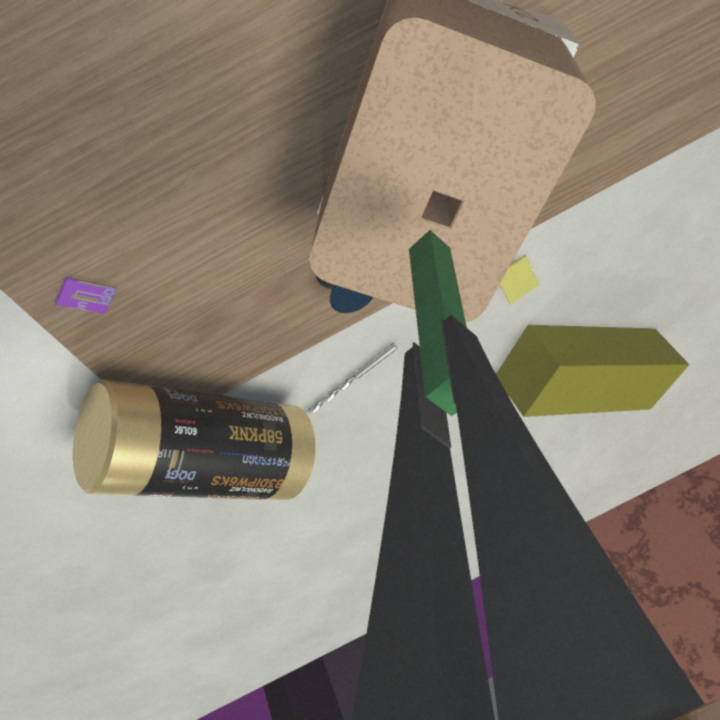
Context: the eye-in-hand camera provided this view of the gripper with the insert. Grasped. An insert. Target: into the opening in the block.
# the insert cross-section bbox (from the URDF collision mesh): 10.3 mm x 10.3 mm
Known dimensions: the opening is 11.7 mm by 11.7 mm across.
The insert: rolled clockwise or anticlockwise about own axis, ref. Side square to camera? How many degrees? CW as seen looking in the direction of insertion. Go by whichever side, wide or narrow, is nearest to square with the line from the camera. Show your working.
Across its leading end, its midline runs from (418, 257) to (440, 238)
Square to the camera, that would run from (414, 250) to (444, 245)
So it's rolled about 36° anticlockwise
Answer: 36° anticlockwise
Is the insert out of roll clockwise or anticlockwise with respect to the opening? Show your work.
Across its leading end, its midline runs from (418, 257) to (440, 238)
Matched to the opening, that would run from (423, 260) to (434, 235)
So it's rolled about 24° clockwise
Answer: Clockwise
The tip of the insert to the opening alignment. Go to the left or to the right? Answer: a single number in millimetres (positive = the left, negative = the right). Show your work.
Leading end at (429, 247), opening at (441, 210)
Gap along the axis ≈ 23.2 mm
Pushed straight in, it lands at (428, 216)
Its miss has a component of 13.5 px to the left
Scale that way ≈ 2.7 px/mm
Offset = 13.5 / 2.7 = 5.0 mm
Answer: -5.0
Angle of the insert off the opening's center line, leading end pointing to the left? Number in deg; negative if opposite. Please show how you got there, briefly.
Leading end at (429, 247)
30 mm back along its center line: (436, 294)
If it were straight, that would be at (430, 296)
The difference has a component of 6.0 px to the right
At about 3.19 px/mm, that's 6.0 / 3.19 = 1.9 mm
Its back end leans asin(1.9 / 30) = 4° that way, so its leading end points to the left
Answer: 4
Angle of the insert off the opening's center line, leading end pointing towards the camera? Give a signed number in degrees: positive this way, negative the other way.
-1
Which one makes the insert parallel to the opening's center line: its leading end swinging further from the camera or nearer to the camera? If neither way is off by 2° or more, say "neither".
neither
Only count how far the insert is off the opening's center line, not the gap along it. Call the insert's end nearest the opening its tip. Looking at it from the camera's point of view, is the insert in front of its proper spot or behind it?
behind
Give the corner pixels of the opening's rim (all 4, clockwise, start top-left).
(432, 191), (462, 201), (449, 228), (421, 218)
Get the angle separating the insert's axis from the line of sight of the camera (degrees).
29
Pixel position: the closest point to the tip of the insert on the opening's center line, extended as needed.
(443, 241)
